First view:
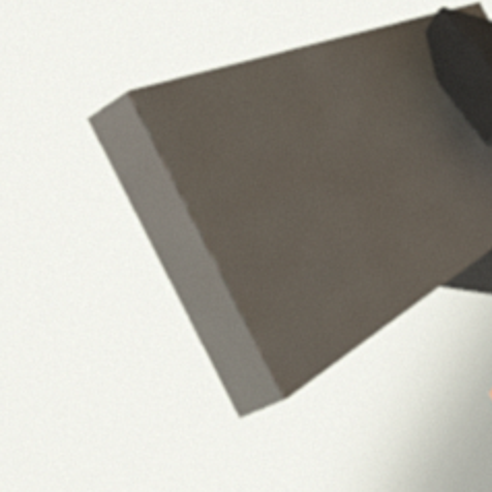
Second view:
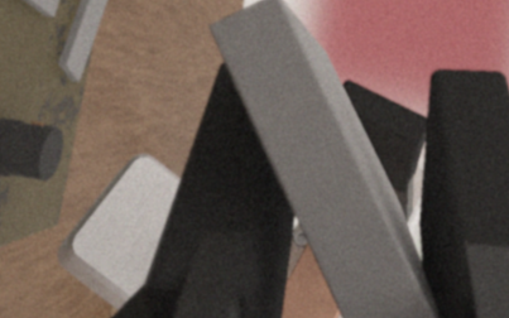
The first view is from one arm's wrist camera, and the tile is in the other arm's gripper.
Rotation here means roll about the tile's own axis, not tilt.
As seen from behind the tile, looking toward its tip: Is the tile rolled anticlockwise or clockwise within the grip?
anticlockwise
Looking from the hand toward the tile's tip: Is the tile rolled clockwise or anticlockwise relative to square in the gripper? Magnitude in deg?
28.1° anticlockwise
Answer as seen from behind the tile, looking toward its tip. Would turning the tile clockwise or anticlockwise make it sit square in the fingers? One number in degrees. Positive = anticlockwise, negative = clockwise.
-28.1
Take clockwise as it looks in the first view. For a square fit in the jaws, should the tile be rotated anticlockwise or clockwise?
anticlockwise
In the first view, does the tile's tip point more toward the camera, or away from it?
toward
